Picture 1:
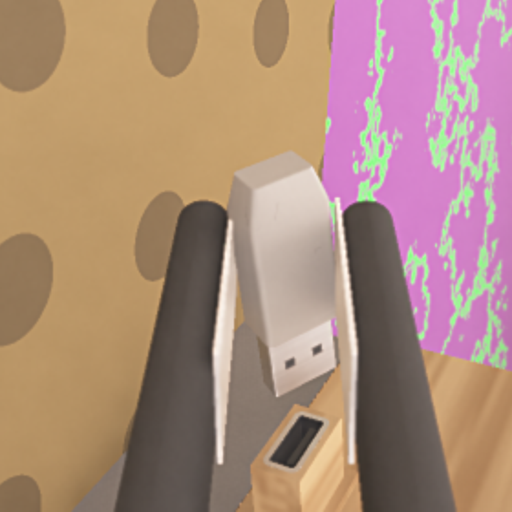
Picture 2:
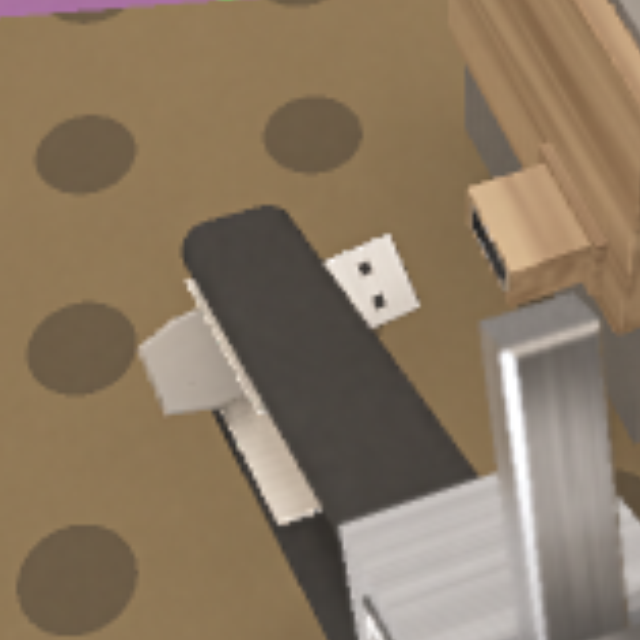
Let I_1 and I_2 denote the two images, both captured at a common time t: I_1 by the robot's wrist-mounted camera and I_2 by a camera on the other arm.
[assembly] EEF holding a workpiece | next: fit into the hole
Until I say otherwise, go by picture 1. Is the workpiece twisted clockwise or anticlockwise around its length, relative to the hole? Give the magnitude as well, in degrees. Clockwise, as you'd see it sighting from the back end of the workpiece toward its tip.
Clockwise, 33°
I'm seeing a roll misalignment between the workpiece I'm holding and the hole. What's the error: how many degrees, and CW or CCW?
33° CW
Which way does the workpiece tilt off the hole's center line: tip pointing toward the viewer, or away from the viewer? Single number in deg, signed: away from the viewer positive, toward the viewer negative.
+5
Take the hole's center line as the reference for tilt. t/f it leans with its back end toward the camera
true
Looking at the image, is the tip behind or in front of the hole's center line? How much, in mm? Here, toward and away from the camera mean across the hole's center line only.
In front, 0.7 mm
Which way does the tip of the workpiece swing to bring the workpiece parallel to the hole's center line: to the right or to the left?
Left
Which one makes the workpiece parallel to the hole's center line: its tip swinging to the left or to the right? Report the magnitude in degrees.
Left, 3°
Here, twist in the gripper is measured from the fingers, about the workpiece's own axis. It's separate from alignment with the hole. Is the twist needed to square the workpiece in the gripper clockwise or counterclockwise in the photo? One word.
clockwise
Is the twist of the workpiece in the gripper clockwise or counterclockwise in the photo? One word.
counterclockwise
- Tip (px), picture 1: (300, 375)
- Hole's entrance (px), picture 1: (297, 441)
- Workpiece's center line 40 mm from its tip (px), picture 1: (273, 171)
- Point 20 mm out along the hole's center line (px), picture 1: (290, 344)
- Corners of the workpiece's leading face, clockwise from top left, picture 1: (263, 383), (322, 353), (336, 367), (276, 398)
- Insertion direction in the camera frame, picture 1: [0.06, 0.95, 0.31]
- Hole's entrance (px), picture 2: (488, 247)
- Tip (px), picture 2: (402, 271)
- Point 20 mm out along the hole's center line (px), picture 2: (366, 289)
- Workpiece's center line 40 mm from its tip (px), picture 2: (155, 380)
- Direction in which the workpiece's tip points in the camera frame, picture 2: [0.88, -0.36, 0.32]
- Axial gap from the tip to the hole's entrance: 14.2 mm
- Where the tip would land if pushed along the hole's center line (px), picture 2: (488, 241)
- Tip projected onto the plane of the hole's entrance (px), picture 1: (304, 443)
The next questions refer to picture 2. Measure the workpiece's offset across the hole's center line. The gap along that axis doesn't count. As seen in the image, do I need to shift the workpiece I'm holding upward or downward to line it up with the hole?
downward
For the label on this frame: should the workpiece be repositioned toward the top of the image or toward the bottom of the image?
Bottom
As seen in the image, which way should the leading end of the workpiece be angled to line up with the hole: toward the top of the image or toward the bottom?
bottom
